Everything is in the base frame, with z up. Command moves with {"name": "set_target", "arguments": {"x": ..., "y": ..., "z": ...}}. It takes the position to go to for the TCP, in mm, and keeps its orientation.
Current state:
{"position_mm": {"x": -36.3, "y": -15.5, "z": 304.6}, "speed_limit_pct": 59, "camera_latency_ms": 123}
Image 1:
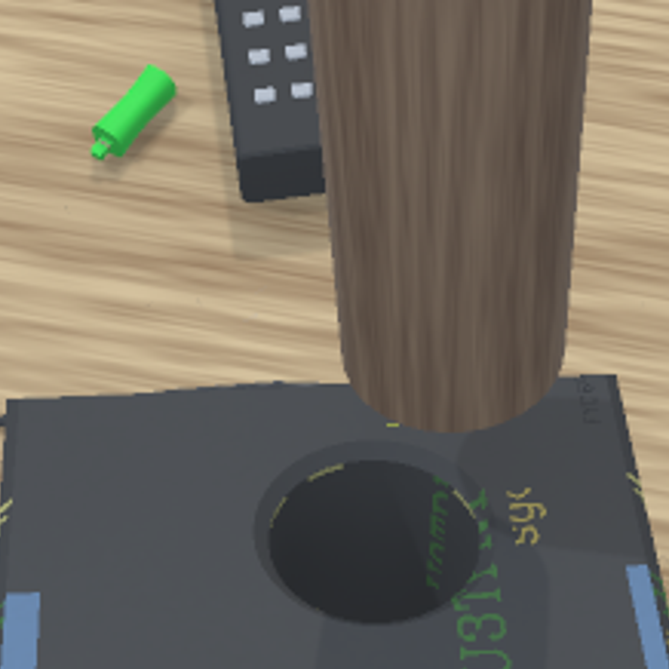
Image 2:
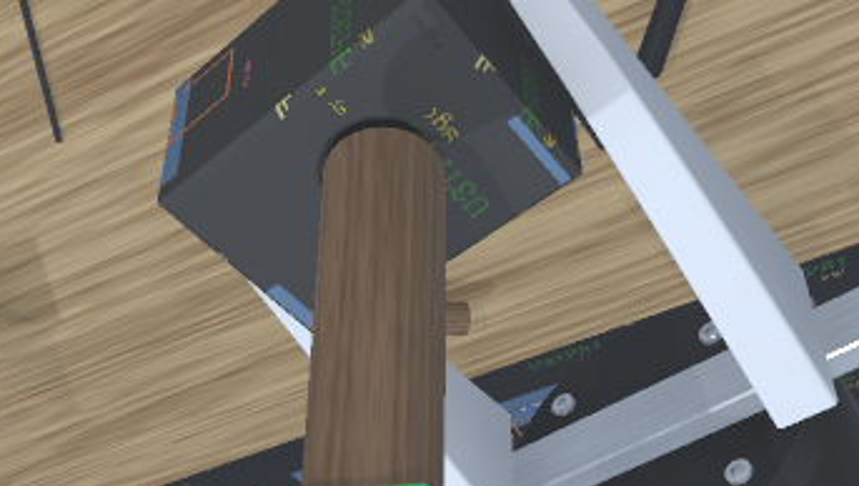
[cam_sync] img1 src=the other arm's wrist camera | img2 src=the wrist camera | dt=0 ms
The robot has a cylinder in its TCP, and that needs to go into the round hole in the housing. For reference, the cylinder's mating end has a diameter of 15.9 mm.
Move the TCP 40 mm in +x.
{"name": "set_target", "arguments": {"x": 3.7, "y": -15.5, "z": 304.6}}
